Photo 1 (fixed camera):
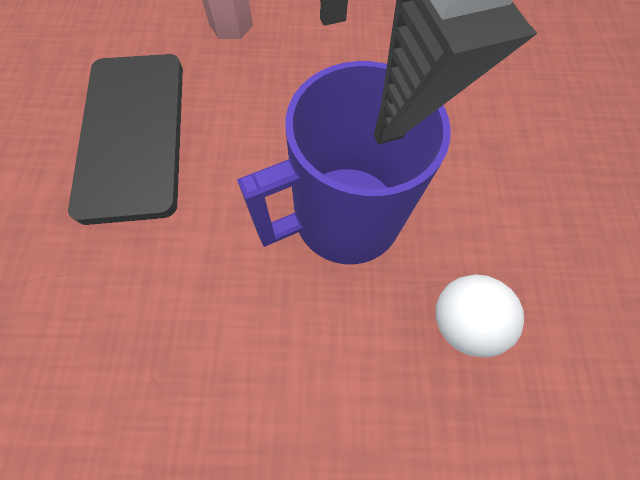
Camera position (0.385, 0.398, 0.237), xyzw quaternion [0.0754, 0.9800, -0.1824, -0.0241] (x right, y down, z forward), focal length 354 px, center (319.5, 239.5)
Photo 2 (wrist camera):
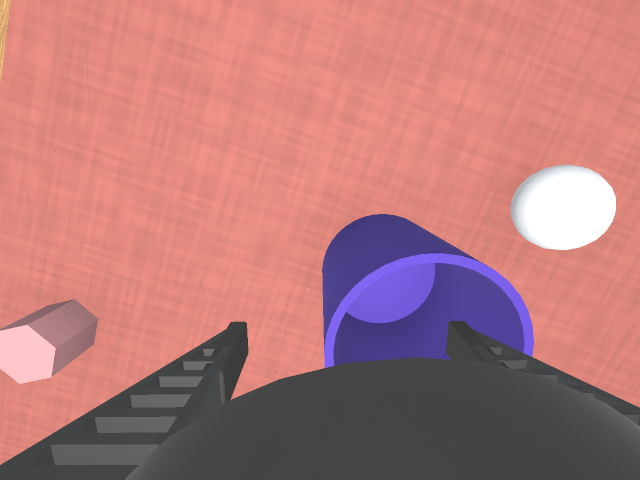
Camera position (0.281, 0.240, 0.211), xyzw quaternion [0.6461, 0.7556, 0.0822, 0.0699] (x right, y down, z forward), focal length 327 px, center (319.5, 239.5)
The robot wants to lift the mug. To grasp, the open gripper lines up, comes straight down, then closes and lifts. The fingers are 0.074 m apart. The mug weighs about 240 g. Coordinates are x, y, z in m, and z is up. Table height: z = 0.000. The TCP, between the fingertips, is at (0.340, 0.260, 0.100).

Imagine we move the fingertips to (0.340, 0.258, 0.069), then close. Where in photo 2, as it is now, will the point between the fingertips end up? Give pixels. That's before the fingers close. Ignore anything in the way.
(338, 302)

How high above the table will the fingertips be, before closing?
0.069 m

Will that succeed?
Yes.

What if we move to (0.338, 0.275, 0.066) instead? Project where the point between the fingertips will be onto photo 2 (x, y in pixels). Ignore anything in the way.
(373, 302)

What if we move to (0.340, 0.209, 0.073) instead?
(230, 291)

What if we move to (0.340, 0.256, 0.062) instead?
(332, 296)
